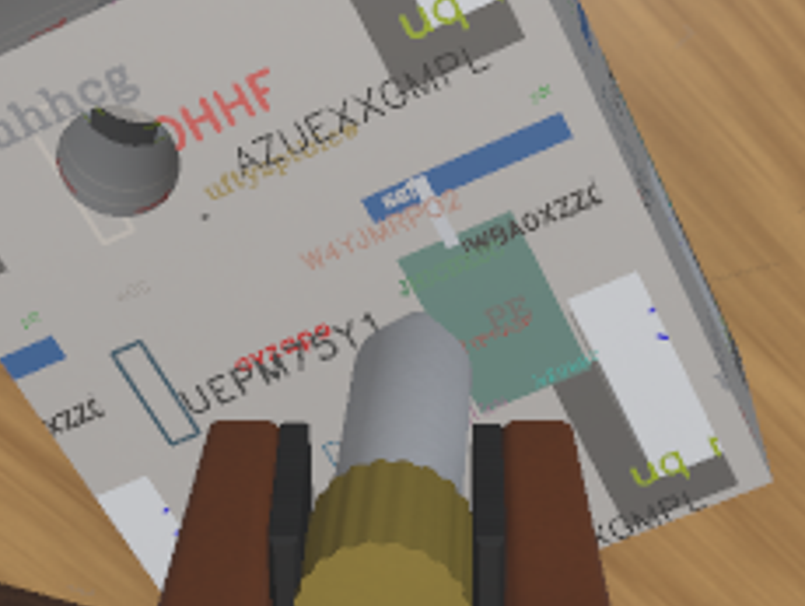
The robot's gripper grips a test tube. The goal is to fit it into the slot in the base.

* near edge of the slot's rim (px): (120, 105)
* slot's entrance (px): (118, 162)
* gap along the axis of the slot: 9 mm
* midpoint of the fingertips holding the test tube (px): (391, 487)
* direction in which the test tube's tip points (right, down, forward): [0.04, -0.55, 0.84]
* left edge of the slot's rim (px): (56, 155)
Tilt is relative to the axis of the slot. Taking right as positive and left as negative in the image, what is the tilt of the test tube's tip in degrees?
4.4°
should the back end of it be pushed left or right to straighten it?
right
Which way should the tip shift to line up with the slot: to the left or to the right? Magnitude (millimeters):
29 mm left
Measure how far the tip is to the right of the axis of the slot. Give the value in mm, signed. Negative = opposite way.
+29
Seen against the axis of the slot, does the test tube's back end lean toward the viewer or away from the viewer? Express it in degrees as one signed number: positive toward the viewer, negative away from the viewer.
+2.1
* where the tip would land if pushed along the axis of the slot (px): (417, 276)
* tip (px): (419, 323)
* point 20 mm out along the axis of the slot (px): (94, 268)
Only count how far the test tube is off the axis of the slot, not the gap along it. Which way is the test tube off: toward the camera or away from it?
Away from the camera, 9 mm.
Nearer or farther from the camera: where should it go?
nearer
